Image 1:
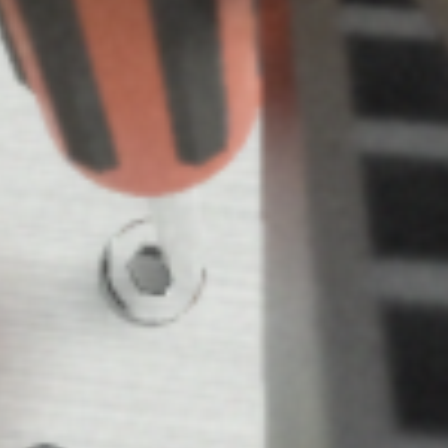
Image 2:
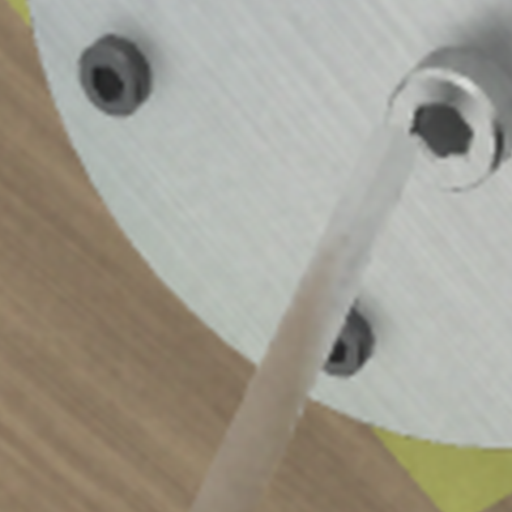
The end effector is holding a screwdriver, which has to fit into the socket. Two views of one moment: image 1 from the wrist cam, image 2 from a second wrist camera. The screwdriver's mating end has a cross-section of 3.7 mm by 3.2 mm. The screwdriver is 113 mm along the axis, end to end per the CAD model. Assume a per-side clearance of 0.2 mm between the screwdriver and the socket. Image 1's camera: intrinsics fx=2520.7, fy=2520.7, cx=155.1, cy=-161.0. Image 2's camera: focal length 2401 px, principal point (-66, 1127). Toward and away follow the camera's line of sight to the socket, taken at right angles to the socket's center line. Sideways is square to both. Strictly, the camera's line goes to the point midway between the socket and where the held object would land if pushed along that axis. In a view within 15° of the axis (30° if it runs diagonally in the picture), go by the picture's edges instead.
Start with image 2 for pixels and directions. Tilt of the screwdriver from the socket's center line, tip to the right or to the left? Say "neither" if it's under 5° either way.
Left

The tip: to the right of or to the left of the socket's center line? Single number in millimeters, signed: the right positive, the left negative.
-1.8

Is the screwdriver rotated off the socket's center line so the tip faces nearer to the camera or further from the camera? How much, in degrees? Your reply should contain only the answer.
Nearer, 3°

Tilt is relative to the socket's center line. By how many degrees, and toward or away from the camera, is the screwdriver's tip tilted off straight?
3 degrees, toward the camera.
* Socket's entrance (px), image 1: (155, 268)
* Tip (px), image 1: (185, 260)
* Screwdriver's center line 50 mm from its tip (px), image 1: (149, 87)
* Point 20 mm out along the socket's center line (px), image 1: (206, 223)
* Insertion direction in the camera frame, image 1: [-0.19, 0.32, 0.93]
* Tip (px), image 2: (395, 143)
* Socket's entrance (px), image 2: (441, 134)
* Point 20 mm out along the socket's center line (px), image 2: (284, 303)
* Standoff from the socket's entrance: 3.5 mm
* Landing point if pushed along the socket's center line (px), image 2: (421, 115)
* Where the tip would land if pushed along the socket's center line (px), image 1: (176, 267)

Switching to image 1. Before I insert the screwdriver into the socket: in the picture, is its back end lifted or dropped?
Lifted

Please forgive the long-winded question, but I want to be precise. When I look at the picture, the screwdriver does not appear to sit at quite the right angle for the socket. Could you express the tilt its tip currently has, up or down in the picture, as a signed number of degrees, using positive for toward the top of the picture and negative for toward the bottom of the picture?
-3°
